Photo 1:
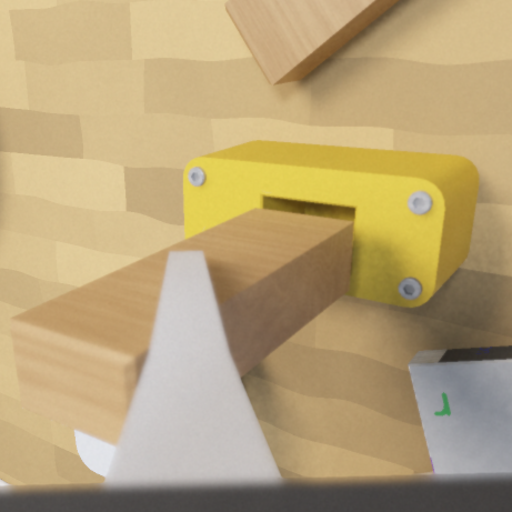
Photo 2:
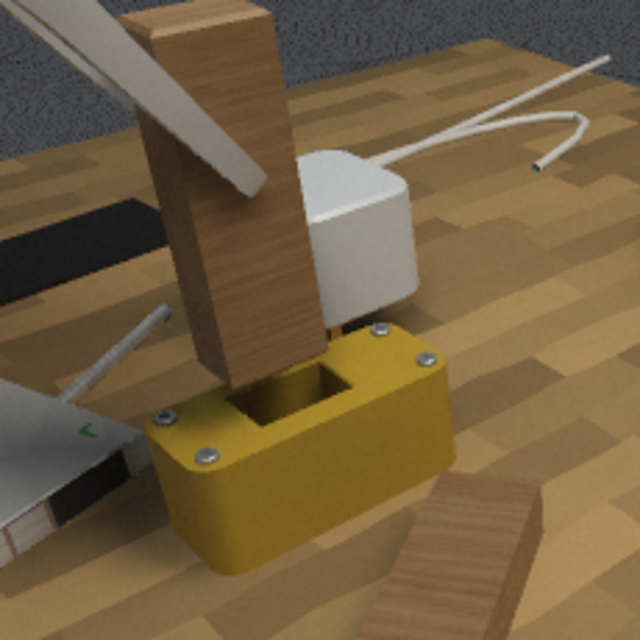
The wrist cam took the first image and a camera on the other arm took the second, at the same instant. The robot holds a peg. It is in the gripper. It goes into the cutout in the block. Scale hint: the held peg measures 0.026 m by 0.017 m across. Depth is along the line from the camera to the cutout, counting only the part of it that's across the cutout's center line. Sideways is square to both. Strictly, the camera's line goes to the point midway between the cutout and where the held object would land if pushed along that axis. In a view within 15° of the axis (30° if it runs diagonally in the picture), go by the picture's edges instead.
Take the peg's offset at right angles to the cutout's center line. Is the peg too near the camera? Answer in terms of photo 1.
Yes

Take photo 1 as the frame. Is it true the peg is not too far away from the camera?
Yes

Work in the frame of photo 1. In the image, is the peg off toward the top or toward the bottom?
Bottom

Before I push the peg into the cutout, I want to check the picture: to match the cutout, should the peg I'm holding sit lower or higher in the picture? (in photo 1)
higher

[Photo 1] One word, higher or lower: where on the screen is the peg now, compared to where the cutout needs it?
lower
